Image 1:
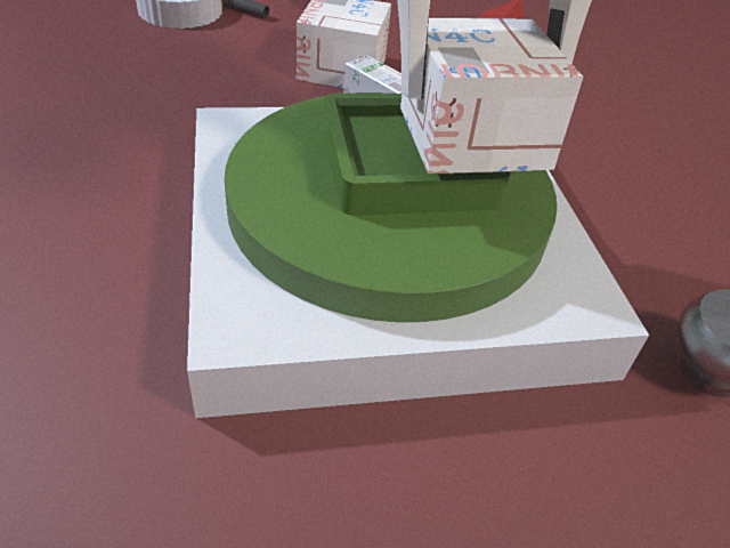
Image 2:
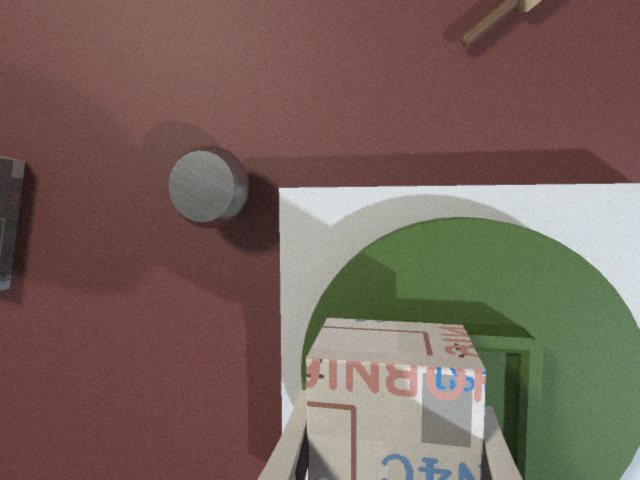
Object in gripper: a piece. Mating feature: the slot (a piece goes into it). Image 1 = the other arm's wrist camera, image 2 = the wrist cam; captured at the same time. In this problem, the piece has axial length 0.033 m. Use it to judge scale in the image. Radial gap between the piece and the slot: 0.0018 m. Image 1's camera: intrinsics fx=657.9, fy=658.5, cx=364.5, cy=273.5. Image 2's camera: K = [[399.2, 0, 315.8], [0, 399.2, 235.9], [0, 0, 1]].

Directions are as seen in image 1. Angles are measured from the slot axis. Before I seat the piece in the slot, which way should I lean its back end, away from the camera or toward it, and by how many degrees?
Toward the camera, by 2 degrees.

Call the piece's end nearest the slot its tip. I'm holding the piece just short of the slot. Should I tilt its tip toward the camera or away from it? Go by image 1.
Away from the camera.

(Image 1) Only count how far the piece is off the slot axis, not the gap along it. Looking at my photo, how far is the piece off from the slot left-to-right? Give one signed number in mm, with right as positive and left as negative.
+21 mm

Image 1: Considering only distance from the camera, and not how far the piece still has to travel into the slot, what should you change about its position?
Move it farther from the camera

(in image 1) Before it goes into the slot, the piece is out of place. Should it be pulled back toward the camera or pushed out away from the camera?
Pushed out

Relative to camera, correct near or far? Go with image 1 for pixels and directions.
Far
